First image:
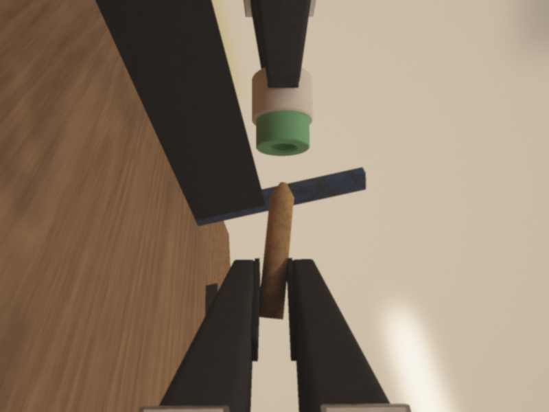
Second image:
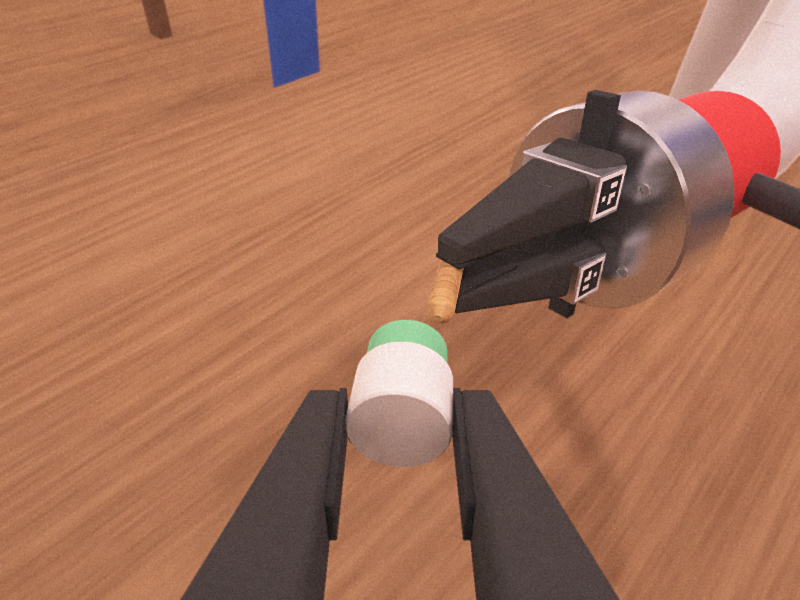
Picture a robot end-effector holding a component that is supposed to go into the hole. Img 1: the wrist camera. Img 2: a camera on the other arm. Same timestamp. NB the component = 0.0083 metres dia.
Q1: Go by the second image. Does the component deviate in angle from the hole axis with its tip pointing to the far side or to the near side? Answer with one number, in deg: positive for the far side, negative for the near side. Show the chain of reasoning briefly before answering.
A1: Tip at (437, 319)
30 mm back along its center line: (449, 274)
If it were straight, that would be at (440, 265)
The difference has a component of 8.2 px to the far side
At about 2.66 px/mm, that's 8.2 / 2.66 = 3.1 mm
Its rear end leans asin(3.1 / 30) = 6° that way, so its tip points to the near side
Answer: -6

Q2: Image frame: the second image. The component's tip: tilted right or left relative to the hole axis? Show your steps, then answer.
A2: Tip at (437, 319)
30 mm back along its center line: (449, 274)
If it were straight, that would be at (440, 265)
The difference has a component of 9.4 px right
At about 3.09 px/mm, that's 9.4 / 3.09 = 3.0 mm
Its rear end leans asin(3.0 / 30) = 6° that way, so its tip points left
Answer: left

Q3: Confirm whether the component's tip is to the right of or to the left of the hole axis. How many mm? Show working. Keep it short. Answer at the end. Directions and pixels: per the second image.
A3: Tip at (437, 319), hole at (407, 350)
Gap along the axis ≈ 15.0 mm
Pushed straight in, it lands at (435, 353)
Its miss has a component of 28.3 px right
Scale that way ≈ 3.91 px/mm
Offset = 28.3 / 3.91 = 7.2 mm
Answer: right, 7.2 mm
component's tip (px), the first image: (283, 183)
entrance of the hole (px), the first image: (282, 148)
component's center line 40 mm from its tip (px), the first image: (272, 300)
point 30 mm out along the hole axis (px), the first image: (284, 228)
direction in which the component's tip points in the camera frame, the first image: [0.10, -0.96, 0.26]
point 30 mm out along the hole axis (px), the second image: (415, 288)
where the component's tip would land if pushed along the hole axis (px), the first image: (282, 142)

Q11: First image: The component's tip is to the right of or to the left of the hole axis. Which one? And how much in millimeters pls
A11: left, 0.1 mm

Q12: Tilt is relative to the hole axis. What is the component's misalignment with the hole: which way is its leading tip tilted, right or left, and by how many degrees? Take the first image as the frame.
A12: Right, 6 degrees

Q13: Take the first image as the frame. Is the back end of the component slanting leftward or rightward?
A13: It slants leftward.
